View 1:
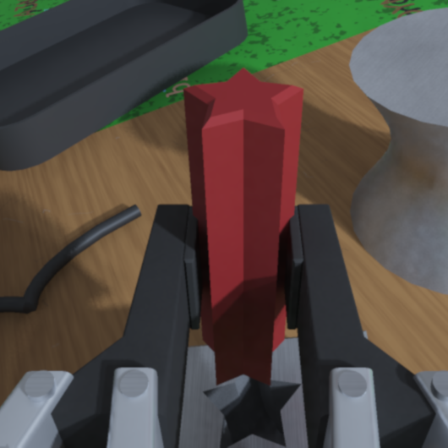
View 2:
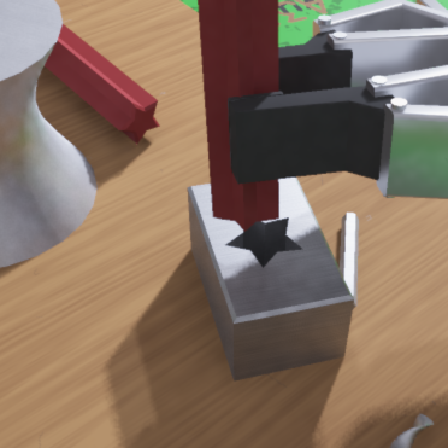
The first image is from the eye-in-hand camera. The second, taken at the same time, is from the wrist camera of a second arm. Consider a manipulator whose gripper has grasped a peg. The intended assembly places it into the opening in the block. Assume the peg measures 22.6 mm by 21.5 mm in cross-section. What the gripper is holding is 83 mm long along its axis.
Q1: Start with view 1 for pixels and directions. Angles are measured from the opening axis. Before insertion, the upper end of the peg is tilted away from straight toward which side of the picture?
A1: Right
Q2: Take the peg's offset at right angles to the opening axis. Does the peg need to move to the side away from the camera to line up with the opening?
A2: No
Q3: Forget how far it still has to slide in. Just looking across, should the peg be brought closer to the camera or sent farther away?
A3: closer
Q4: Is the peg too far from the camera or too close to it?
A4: Too far from the camera, by 6.8 mm.
